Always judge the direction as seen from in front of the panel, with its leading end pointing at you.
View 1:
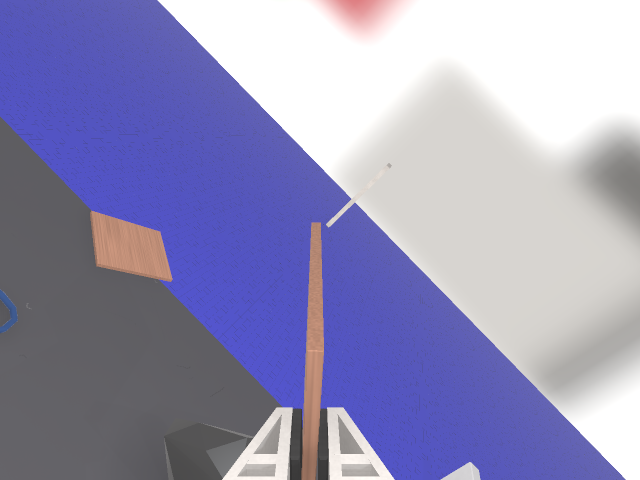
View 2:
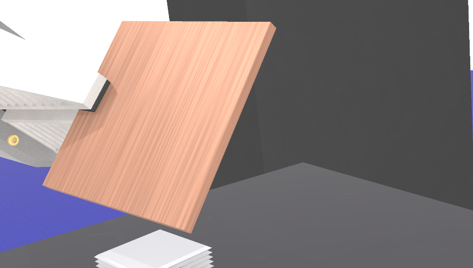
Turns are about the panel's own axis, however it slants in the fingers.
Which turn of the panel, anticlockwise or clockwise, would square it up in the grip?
clockwise

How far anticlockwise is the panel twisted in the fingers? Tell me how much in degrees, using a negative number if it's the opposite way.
3
